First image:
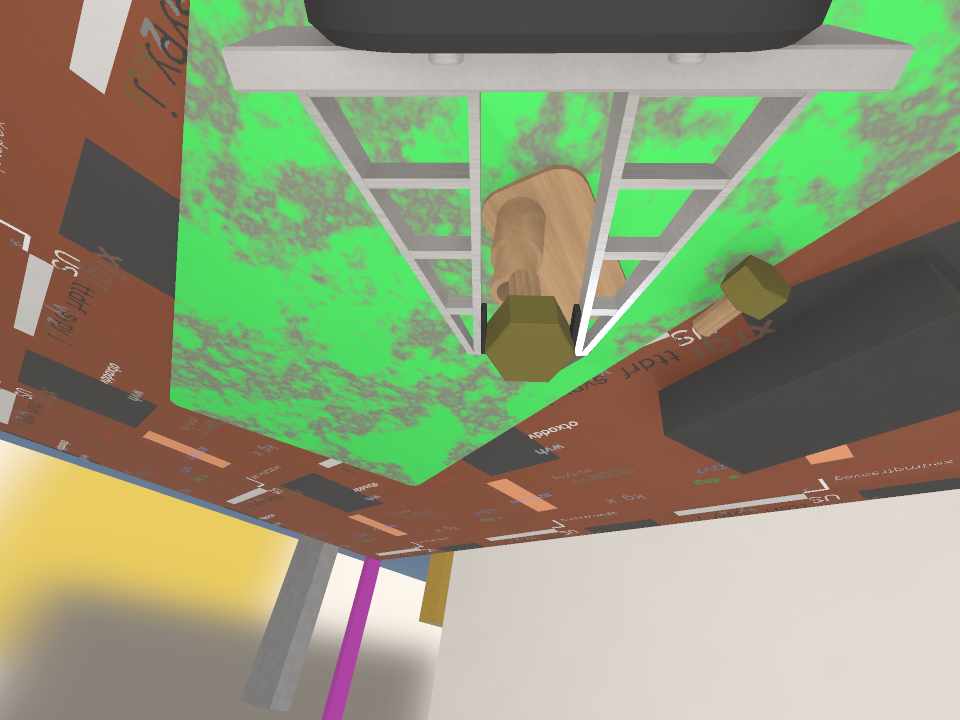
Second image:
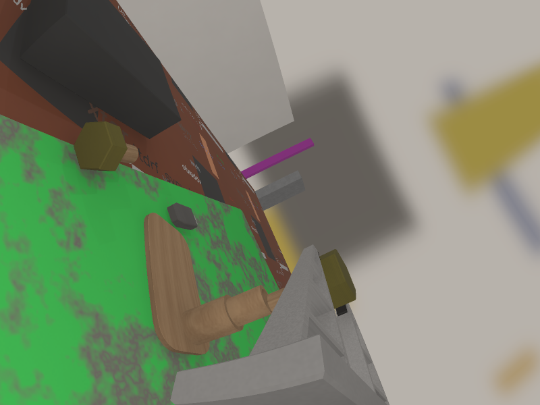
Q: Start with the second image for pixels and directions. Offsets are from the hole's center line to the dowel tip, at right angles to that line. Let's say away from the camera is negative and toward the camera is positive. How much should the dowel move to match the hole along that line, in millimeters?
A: -8.1 mm
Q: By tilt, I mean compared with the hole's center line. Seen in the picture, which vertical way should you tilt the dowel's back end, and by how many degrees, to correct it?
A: Up, 2°
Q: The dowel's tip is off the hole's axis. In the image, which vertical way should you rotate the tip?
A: Down
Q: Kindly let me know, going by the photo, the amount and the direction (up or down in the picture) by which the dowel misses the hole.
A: Down, 3.0 mm
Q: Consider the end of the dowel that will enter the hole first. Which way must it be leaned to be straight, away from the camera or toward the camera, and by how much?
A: Toward the camera, 11°
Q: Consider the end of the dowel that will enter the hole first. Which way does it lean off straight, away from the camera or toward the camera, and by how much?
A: Away from the camera, 11°
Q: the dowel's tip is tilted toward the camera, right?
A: no
